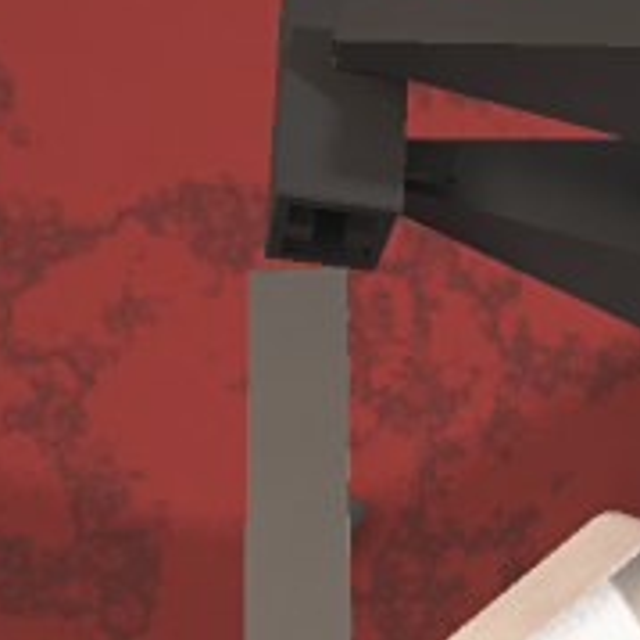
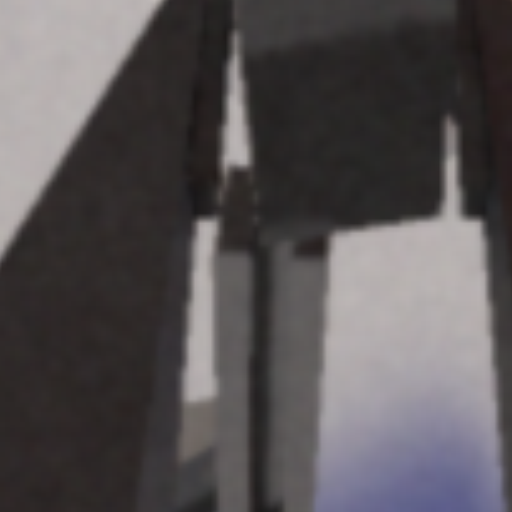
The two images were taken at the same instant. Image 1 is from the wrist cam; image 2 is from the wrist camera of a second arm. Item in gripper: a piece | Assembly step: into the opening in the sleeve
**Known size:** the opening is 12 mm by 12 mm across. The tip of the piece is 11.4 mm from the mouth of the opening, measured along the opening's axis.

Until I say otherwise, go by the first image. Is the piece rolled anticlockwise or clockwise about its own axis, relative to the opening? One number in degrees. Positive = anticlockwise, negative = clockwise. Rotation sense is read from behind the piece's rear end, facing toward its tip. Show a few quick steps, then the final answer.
Across its tip, its midline runs from (255, 295) to (347, 292)
Matched to the opening, that would run from (255, 290) to (346, 297)
So it's rolled about 12° anticlockwise
Answer: 12

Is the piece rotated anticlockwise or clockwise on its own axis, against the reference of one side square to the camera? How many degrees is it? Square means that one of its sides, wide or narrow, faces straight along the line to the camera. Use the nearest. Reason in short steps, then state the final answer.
Across its tip, its midline runs from (255, 295) to (347, 292)
Square to the camera, that would run from (255, 293) to (347, 294)
So it's rolled about 4° anticlockwise
Answer: 4 degrees anticlockwise

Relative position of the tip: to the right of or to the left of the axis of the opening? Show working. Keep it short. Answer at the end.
Tip at (301, 294), opening at (329, 236)
Gap along the axis ≈ 11.4 mm
Pushed straight in, it lands at (306, 207)
Its miss has a component of 24.6 px to the left
Scale that way ≈ 7.8 px/mm
Offset = 24.6 / 7.8 = 3.2 mm
Answer: left

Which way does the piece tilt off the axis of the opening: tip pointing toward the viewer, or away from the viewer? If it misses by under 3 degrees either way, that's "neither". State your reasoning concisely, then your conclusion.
Tip at (301, 294)
30 mm back along its center line: (301, 532)
If it were straight, that would be at (286, 535)
The difference has a component of 3.2 px toward the viewer
At about 1.7 px/mm, that's 3.2 / 1.7 = 1.9 mm
Its rear end leans asin(1.9 / 30) = 4° that way, so its tip points away from the viewer
Answer: away

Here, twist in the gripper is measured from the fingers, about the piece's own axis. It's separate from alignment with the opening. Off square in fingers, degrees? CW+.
-4°

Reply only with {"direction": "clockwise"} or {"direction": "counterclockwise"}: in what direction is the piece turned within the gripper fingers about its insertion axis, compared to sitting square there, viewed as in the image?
{"direction": "counterclockwise"}

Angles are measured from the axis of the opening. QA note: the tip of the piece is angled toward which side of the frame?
Left

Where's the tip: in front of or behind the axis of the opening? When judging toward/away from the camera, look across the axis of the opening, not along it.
in front

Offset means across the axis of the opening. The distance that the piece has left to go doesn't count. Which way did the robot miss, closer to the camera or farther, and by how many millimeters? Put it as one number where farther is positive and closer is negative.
-6.2 mm
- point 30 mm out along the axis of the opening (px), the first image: (317, 457)
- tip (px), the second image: (275, 209)
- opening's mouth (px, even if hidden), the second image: (337, 160)
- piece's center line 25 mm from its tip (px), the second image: (272, 357)
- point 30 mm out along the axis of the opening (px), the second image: (342, 338)
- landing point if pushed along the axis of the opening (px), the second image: (269, 135)
